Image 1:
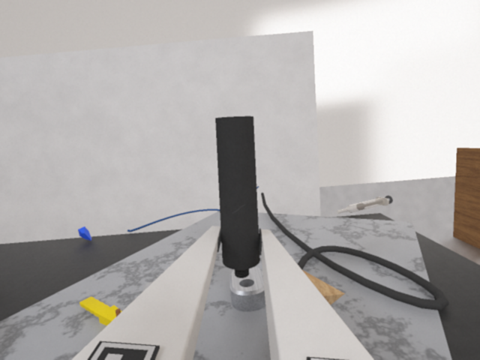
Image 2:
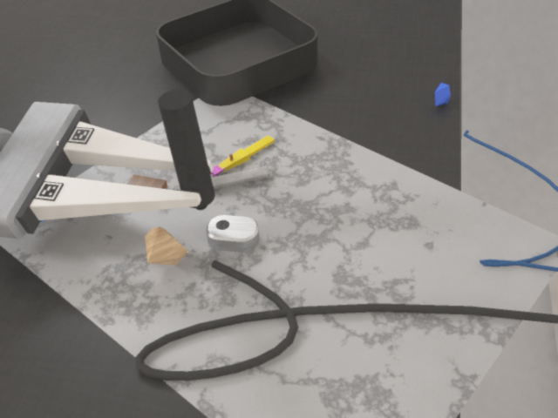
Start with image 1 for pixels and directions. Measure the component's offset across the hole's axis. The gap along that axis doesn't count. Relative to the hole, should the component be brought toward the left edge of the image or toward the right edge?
It should be brought toward the right edge.

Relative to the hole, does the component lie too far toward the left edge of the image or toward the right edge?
It lies too far toward the left edge.

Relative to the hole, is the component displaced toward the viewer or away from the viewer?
Toward the viewer

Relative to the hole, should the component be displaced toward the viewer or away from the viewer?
Away from the viewer

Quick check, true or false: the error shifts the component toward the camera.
True

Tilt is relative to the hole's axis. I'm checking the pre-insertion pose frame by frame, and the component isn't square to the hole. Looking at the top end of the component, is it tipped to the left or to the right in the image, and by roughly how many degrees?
To the right, about 2°

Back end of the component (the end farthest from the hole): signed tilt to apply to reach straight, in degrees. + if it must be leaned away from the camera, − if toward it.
2°
